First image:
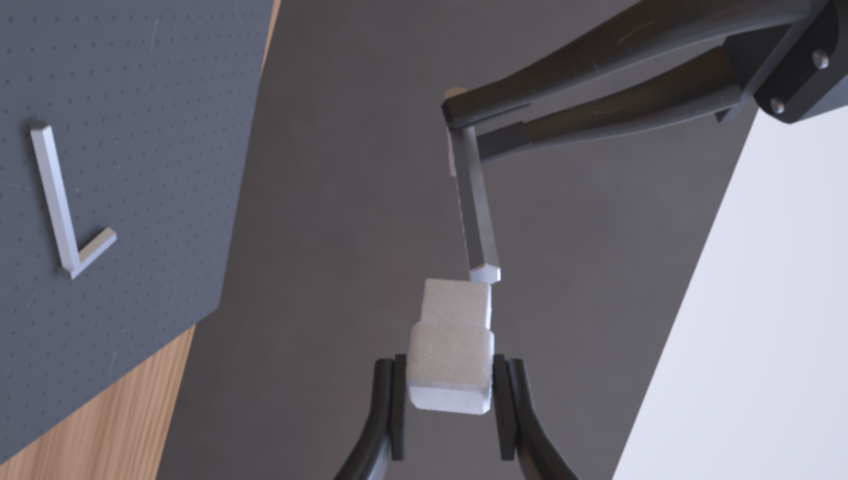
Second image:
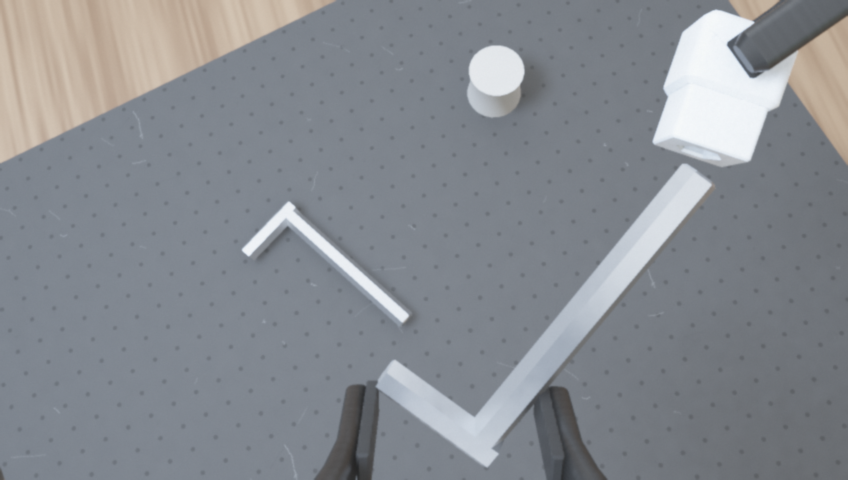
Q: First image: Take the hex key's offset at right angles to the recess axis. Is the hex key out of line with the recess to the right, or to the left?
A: right
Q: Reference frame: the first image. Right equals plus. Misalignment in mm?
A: 5.4 mm
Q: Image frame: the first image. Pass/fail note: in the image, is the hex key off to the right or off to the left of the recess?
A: Off to the right
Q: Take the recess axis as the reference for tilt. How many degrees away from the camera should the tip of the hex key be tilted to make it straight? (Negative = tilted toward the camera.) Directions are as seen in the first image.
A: 19°
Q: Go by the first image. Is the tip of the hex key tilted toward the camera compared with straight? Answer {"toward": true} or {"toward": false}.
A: {"toward": true}
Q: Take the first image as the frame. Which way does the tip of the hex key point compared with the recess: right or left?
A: Right
